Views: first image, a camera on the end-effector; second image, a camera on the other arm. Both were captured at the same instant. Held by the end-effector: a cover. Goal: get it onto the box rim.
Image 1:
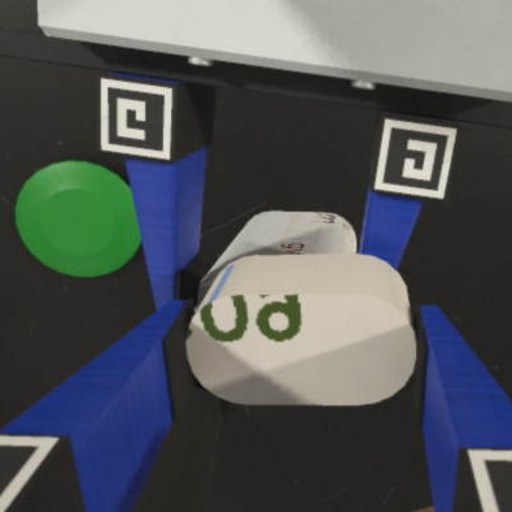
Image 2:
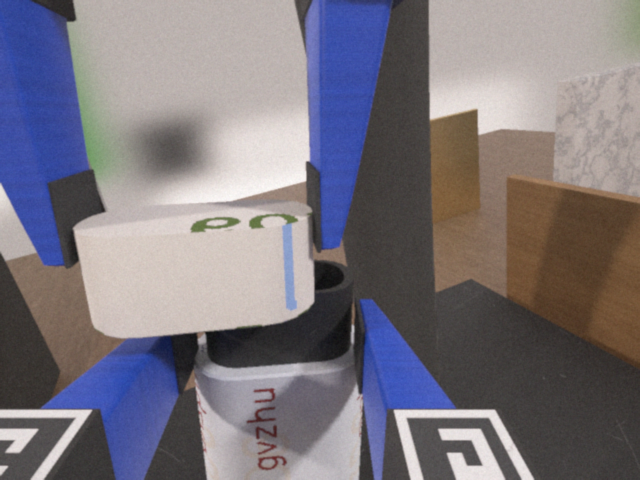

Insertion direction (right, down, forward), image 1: [0.05, -0.29, 0.96]
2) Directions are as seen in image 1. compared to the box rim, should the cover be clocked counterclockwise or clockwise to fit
clockwise
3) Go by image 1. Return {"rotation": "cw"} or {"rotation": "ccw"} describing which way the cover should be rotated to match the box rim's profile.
{"rotation": "cw"}
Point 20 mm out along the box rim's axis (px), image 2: [275, 203]
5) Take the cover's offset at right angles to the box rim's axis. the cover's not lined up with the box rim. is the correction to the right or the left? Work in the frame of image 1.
to the left
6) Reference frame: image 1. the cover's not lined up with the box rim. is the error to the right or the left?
to the right
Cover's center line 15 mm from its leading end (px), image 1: [302, 340]
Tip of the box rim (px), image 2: [278, 276]
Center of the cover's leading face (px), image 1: [309, 304]
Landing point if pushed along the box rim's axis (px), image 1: [311, 297]
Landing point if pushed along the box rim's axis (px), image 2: [211, 317]
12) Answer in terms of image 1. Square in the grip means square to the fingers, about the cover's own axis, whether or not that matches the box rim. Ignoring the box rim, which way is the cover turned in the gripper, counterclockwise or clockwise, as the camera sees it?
It's turned counterclockwise in the gripper.
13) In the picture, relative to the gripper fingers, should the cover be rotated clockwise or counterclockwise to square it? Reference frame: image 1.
It should be rotated clockwise.
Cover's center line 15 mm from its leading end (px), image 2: [202, 235]
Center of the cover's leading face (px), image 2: [209, 302]
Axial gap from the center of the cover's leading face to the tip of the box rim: 3.6 mm
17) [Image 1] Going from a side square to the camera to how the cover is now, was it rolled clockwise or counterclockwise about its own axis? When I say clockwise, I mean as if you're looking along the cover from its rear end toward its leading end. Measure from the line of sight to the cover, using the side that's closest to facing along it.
Counterclockwise
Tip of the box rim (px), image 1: [251, 363]
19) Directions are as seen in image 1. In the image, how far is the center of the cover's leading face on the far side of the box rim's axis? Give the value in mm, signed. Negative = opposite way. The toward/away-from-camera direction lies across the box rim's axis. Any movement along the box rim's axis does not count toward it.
-21.9
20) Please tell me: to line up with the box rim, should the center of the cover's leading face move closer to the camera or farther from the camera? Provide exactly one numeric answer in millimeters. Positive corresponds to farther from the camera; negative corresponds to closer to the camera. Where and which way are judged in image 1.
+21.9
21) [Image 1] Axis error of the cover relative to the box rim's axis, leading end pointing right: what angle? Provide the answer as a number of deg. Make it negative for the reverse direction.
-1.9
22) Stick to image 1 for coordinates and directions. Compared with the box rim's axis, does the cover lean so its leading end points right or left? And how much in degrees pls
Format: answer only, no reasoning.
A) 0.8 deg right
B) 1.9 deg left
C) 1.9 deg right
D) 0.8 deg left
B
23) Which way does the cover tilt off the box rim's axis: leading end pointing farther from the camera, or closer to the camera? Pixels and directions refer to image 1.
Closer
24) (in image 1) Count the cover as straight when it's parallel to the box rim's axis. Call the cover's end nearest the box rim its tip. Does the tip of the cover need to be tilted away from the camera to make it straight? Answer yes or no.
yes
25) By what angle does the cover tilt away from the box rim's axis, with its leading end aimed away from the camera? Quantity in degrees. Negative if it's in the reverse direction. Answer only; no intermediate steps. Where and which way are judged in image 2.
-3.4
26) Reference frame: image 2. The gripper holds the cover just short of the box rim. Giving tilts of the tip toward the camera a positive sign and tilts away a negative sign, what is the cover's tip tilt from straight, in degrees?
+3.4°
